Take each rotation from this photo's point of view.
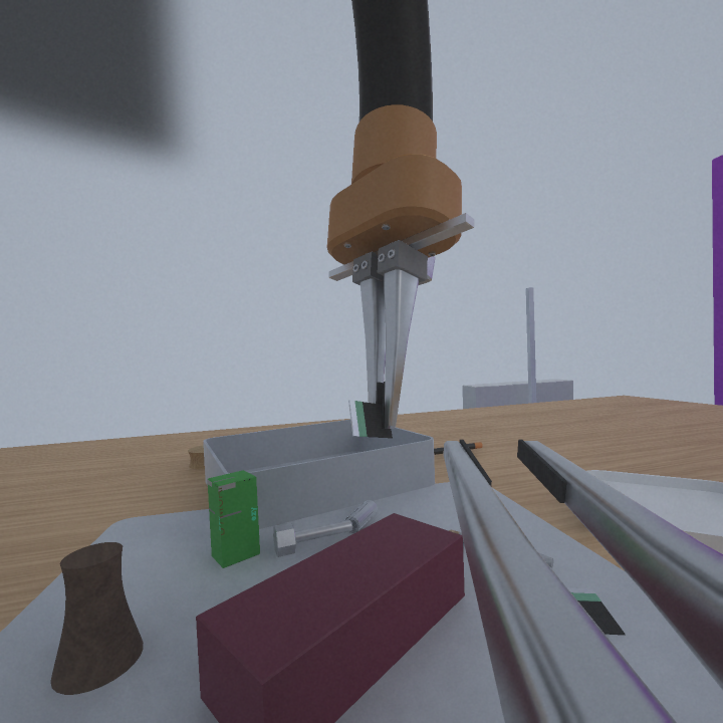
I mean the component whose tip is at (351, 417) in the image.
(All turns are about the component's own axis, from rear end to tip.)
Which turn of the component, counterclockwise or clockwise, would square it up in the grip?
Clockwise
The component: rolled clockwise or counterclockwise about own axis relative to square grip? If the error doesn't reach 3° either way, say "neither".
Counterclockwise
